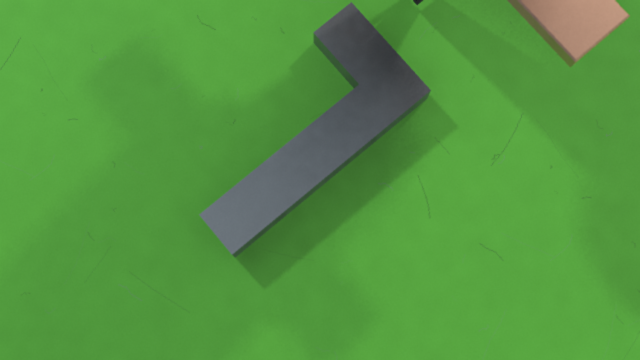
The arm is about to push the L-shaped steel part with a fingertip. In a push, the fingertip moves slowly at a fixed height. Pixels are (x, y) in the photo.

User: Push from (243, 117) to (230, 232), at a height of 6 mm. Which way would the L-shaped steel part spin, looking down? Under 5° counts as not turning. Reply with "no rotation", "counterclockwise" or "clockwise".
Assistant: counterclockwise
